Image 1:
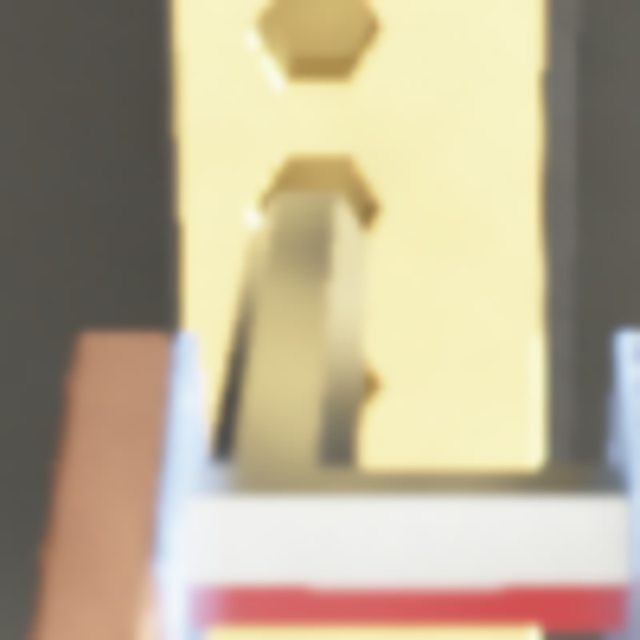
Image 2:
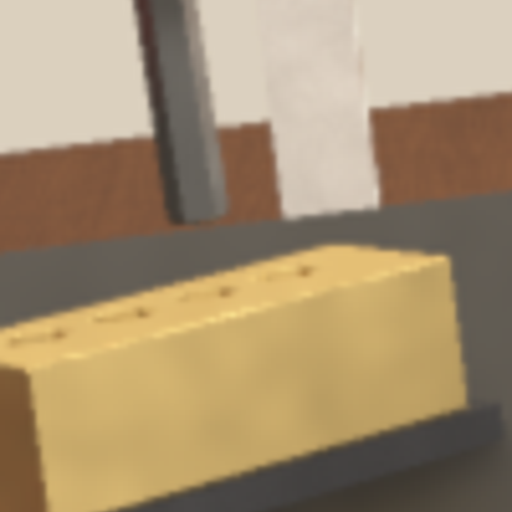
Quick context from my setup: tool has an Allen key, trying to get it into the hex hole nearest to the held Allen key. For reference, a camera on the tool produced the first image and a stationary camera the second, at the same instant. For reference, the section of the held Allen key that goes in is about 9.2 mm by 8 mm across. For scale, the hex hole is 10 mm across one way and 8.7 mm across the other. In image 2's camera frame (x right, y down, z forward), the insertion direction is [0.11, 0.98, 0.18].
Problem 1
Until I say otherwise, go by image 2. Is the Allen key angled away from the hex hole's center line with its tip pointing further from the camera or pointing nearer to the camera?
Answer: Further

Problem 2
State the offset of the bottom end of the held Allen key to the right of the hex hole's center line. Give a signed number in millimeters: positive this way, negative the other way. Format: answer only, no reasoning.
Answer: +0.7

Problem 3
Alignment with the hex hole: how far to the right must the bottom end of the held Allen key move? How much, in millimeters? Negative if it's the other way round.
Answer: -0.7

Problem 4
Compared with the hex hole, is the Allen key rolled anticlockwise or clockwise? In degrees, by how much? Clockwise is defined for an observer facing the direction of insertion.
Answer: 0°
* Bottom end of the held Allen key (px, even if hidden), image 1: [308, 240]
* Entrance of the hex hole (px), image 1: [316, 212]
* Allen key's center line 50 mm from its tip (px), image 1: [277, 510]
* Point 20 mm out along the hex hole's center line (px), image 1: [301, 286]
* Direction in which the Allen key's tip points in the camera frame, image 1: [0.00, -0.21, 0.98]
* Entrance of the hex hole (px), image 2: [203, 293]
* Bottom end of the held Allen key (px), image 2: [198, 219]
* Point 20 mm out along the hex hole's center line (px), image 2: [186, 160]
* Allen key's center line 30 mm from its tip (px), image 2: [167, 19]
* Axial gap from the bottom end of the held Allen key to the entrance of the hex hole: 11.0 mm
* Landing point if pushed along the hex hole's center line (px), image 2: [208, 292]
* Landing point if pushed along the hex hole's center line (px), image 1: [316, 202]
